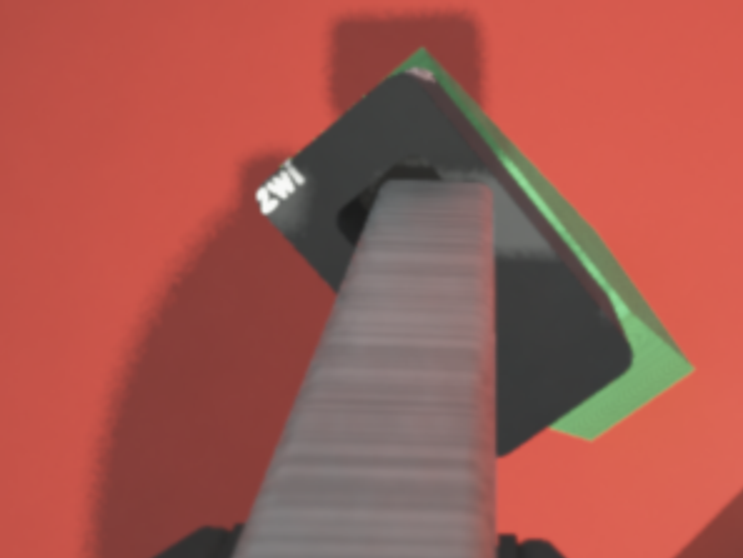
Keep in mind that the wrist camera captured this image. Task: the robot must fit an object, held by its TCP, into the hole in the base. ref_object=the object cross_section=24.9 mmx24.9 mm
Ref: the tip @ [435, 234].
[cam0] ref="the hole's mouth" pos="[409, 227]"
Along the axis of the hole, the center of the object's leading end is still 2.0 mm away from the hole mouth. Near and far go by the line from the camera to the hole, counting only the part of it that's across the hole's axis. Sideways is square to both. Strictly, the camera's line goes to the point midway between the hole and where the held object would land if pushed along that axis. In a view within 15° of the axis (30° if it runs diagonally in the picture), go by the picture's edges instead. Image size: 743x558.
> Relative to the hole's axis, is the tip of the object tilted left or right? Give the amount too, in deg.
Left, 4°
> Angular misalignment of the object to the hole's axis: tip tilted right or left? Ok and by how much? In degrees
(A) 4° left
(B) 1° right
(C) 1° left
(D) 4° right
A
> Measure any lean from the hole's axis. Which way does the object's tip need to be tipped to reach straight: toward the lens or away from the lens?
Away from the lens, by 7°.
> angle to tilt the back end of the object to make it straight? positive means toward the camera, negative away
+7°
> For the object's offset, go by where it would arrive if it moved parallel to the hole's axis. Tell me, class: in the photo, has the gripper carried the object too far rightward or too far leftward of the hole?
It has carried it too far rightward.
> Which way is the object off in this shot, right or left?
It's off to the right.
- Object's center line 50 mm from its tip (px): [415, 352]
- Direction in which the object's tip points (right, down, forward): [-0.01, -0.42, 0.91]
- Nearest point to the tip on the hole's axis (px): [408, 229]
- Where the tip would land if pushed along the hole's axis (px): [436, 231]
